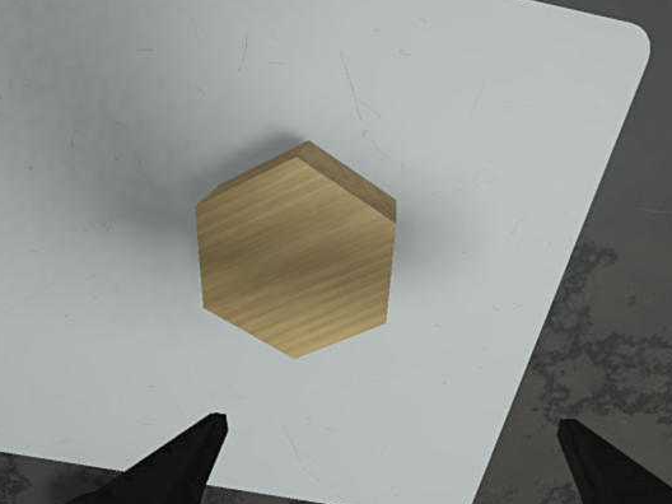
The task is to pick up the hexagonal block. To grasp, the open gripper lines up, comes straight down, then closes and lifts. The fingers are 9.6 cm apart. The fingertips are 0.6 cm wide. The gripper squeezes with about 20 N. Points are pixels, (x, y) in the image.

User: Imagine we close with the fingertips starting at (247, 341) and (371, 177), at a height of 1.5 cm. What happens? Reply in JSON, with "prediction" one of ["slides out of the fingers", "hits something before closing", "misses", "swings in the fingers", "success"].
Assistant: {"prediction": "success"}
